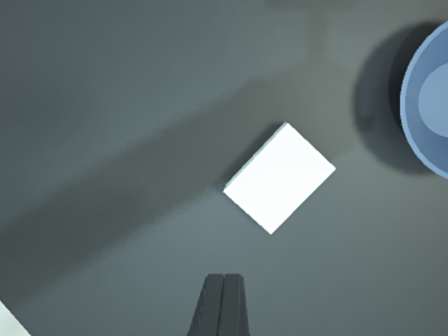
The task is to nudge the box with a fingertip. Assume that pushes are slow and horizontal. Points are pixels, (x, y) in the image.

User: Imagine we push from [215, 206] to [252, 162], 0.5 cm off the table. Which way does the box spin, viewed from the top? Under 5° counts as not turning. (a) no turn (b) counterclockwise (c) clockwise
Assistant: c
